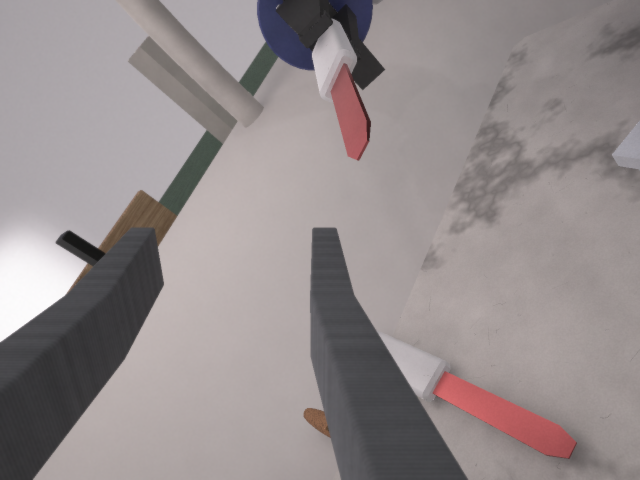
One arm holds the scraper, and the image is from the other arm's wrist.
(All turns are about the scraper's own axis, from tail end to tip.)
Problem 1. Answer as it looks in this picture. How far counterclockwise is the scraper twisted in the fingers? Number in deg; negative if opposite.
23
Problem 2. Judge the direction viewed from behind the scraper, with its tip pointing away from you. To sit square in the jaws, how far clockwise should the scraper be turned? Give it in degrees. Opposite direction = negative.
-23
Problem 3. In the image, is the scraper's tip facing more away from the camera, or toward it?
toward
